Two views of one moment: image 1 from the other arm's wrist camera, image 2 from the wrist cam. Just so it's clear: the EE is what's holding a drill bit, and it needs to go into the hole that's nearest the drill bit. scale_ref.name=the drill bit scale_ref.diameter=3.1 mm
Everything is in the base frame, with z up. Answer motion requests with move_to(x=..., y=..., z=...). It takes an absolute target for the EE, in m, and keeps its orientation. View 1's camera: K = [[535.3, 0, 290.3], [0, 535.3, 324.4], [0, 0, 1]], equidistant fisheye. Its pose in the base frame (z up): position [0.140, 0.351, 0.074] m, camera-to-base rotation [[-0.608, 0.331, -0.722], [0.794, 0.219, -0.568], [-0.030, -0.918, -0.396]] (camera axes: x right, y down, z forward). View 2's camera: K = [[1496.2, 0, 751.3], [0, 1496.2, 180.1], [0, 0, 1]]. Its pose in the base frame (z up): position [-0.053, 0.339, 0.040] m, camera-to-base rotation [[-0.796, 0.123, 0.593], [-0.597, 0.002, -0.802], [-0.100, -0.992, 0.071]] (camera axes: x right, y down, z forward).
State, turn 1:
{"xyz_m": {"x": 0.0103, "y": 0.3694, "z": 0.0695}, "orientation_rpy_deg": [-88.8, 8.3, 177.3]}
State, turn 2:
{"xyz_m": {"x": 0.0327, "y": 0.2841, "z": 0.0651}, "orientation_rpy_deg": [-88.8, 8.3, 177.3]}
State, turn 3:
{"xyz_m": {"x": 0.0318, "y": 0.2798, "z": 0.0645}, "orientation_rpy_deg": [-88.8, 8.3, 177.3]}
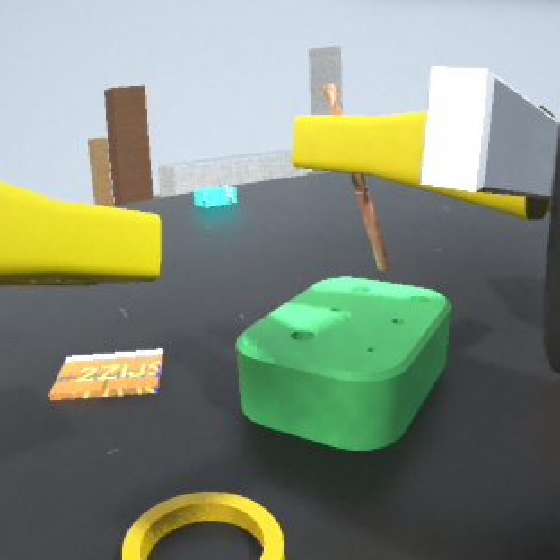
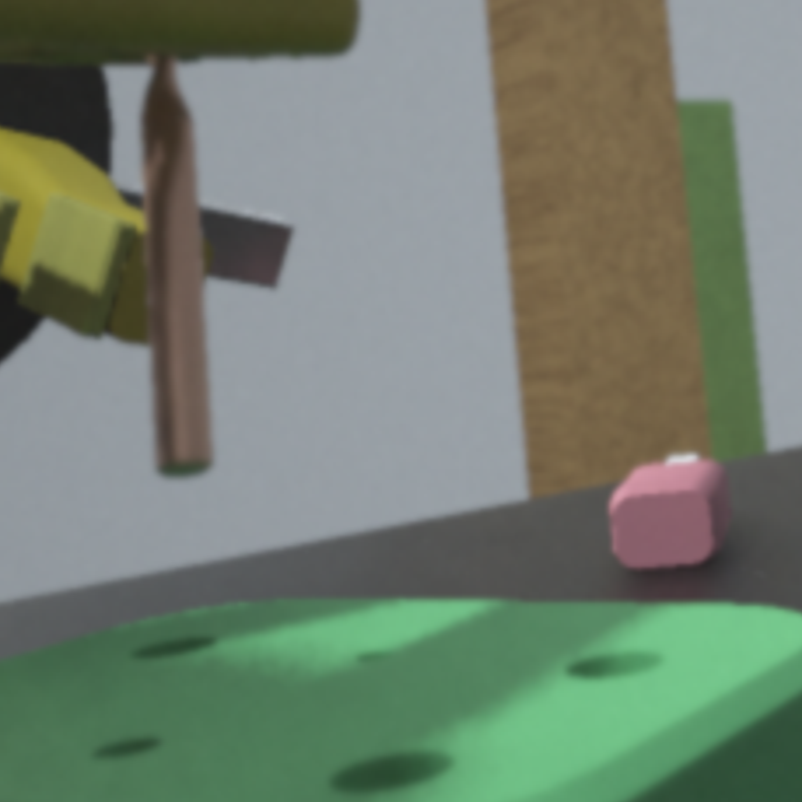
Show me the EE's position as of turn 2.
{"x": 0.0327, "y": 0.2841, "z": 0.0651}
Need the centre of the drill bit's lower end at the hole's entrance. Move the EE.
move_to(x=0.0316, y=0.2844, z=0.0508)
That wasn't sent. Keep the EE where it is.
move_to(x=0.0318, y=0.2798, z=0.0645)
